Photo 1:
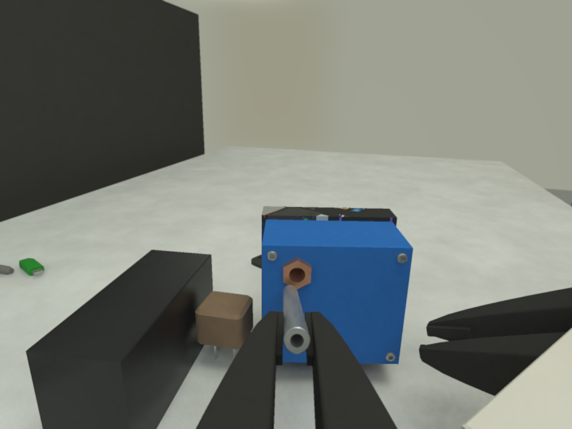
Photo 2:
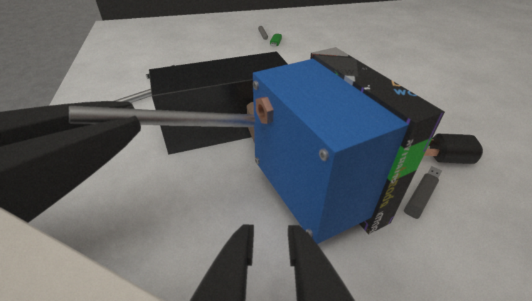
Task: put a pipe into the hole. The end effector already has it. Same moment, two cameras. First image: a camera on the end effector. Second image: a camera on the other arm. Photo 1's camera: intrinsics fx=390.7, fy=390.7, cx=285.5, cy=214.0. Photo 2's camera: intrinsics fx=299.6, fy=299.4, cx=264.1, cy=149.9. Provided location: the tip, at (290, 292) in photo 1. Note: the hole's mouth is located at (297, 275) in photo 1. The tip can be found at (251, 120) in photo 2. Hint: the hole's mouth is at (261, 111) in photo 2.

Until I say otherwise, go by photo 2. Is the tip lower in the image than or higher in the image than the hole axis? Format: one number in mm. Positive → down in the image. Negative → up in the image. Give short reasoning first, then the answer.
Tip at (251, 120), hole at (261, 111)
Gap along the axis ≈ 4.7 mm
Pushed straight in, it lands at (258, 118)
Its miss has a component of 6.4 px down in the image
Scale that way ≈ 1.7 px/mm
Offset = 6.4 / 1.7 = 3.8 mm
Answer: 3.8

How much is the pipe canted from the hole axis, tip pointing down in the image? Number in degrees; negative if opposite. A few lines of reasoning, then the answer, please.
Tip at (251, 120)
50 mm back along its center line: (167, 118)
If it were straight, that would be at (168, 145)
The difference has a component of 26.2 px up in the image
At about 1.93 px/mm, that's 26.2 / 1.93 = 13.6 mm
Its tail end leans asin(13.6 / 50) = 16° that way, so its tip points down in the image
Answer: 16

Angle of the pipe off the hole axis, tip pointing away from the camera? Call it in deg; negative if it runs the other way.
13

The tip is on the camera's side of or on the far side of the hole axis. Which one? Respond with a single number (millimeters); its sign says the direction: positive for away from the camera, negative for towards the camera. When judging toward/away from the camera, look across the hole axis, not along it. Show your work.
Photo 2: tip at (251, 120), hole at (261, 111)
Photo 1: tip at (290, 292), hole at (297, 275)
Let g be the gap along the axis, d the offset away from photo 2's camera, and s the offset downward in photo 2
s ≈ 3.8 mm
In photo 2 it looks 7.1 mm out along the axis: 0.93 g + 0.37 d = 7.1
In photo 1 it looks -4.1 mm across the axis (right is positive): -0.83 d + 0.56 s = -4.1
Solving: g = 4.6 mm, d = 7.5 mm
Answer: 7.5
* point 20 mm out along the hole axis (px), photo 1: (298, 294)
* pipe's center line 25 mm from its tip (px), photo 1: (291, 300)
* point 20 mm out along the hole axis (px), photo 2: (229, 120)
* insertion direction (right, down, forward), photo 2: [0.89, -0.30, 0.34]
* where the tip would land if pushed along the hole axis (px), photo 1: (290, 287)
